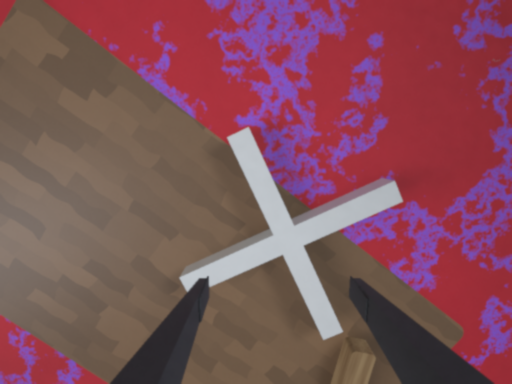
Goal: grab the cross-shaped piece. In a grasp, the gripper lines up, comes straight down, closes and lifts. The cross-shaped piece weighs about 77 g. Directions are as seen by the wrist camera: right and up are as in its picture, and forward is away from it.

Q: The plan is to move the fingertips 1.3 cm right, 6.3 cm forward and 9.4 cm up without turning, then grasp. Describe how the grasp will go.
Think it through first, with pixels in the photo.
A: Open fingertips: (244, 114) and (334, 114)
Their height above the table: 0.7 cm
Way in: clear.
Between the pads: nothing. They close 0.4 cm to the side of it.
Answer: The fingers miss it, and close on air.

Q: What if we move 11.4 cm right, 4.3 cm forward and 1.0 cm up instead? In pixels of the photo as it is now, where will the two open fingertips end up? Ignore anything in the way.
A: (410, 243) and (511, 243)

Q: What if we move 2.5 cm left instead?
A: (151, 286) and (291, 286)

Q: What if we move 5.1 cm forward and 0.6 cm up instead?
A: (223, 247) and (320, 247)
